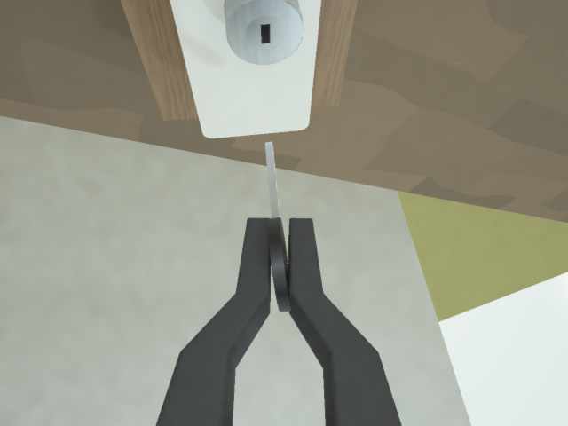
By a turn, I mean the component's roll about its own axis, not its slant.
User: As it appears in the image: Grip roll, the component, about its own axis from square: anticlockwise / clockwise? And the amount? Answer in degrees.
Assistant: 6 deg anticlockwise
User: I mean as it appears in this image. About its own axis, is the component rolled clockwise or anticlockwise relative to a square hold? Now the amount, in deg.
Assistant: 6 deg anticlockwise
